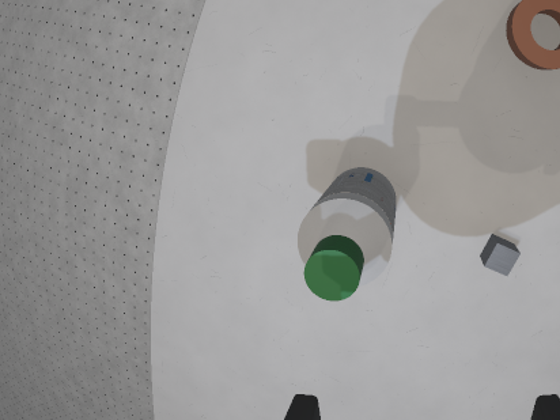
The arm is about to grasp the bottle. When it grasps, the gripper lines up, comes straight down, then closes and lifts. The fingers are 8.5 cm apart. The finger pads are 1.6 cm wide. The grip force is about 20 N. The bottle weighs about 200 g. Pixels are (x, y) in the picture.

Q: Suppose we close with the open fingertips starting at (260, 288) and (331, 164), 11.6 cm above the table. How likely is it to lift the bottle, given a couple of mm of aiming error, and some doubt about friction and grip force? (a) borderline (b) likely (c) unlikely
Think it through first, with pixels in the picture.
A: Way in: clear.
Between the pads: nothing. They close 0.7 cm to the side of it.
Answer: c
